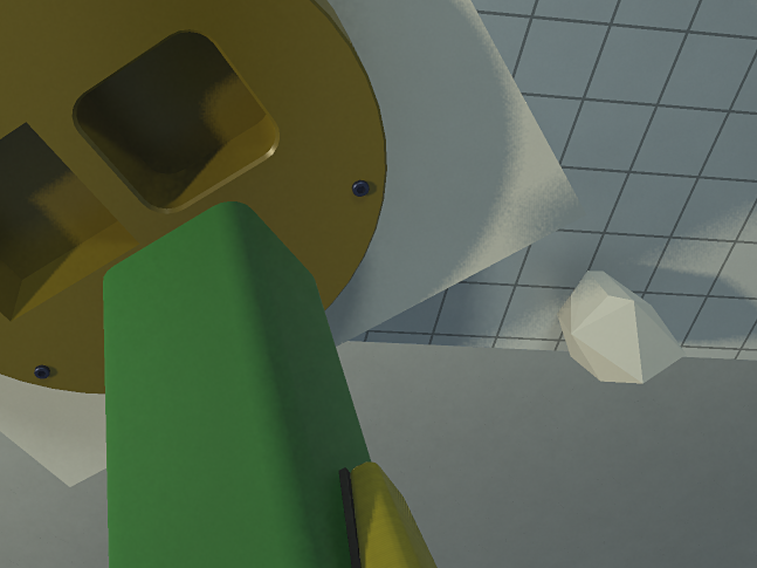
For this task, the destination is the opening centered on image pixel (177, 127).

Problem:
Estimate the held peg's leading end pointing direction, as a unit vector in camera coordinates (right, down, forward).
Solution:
[-0.15, -0.60, 0.79]

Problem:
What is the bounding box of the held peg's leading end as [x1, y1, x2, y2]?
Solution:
[97, 194, 318, 354]

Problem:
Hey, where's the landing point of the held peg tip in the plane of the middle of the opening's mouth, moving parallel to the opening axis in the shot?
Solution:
[206, 187]

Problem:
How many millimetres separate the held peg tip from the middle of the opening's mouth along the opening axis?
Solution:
41.2 mm

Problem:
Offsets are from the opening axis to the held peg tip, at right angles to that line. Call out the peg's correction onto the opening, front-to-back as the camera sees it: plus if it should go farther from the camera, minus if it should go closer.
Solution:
-19.3 mm

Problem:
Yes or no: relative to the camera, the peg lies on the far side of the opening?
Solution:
Yes

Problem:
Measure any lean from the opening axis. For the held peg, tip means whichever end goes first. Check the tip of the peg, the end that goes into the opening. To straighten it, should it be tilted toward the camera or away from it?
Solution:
Away from it

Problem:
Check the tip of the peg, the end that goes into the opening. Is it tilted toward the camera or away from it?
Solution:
Toward the camera

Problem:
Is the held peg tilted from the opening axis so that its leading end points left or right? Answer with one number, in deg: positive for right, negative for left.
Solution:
-5.1

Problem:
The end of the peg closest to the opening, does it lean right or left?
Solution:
It leans left.

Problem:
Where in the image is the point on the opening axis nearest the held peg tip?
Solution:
[176, 213]

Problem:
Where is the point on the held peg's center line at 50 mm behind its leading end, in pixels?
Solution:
[244, 476]

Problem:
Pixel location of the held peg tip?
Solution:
[211, 280]

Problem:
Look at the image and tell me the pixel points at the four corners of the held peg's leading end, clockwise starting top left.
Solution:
[97, 276], [234, 194], [318, 285], [192, 354]

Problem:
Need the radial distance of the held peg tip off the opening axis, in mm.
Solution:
20.7 mm

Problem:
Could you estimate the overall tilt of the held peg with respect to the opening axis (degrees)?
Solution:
9.1°
